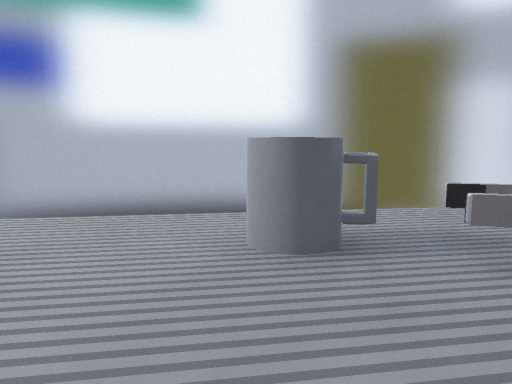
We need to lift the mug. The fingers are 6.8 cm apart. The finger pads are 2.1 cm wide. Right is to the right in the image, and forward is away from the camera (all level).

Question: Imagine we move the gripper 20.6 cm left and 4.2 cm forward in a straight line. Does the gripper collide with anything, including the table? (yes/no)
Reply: yes
